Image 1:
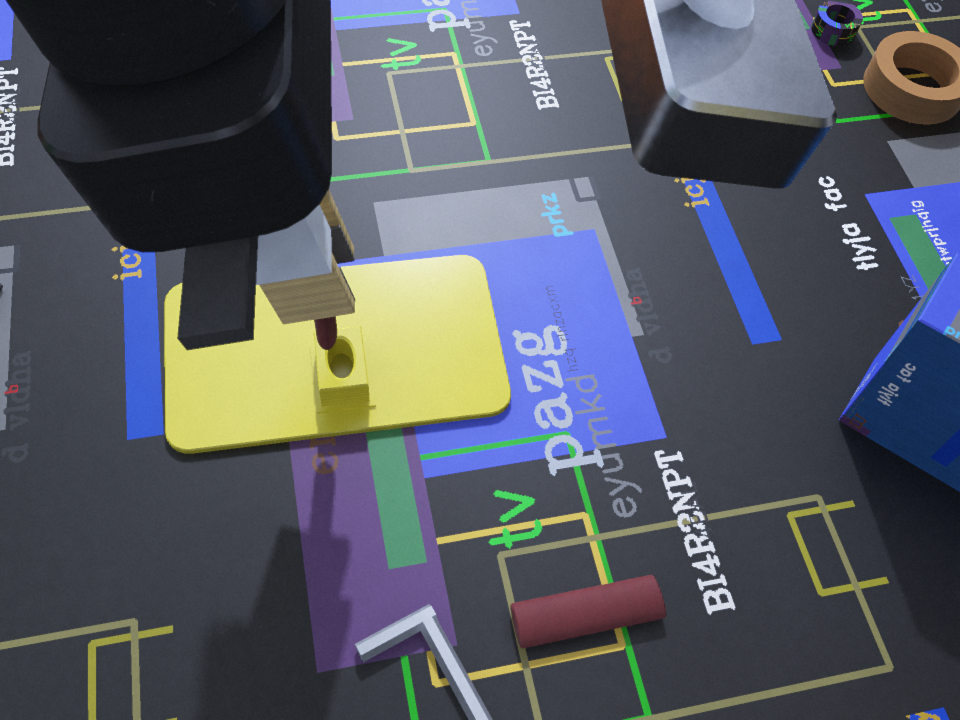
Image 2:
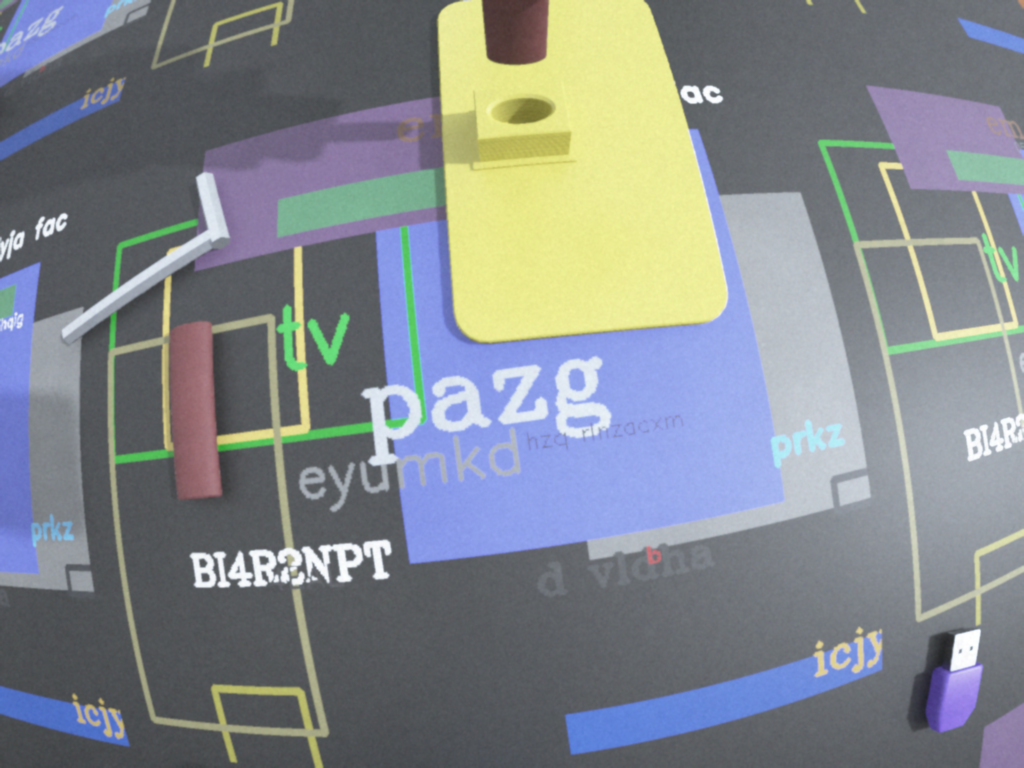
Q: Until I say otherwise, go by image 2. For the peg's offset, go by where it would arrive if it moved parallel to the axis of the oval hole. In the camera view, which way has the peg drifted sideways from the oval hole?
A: To the left

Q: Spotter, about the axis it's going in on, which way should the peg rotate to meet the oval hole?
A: Counterclockwise

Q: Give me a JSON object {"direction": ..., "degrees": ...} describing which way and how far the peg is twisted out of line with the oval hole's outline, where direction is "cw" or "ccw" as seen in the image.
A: {"direction": "cw", "degrees": 5}

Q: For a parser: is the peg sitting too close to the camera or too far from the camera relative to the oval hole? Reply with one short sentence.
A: It is too far from the camera.
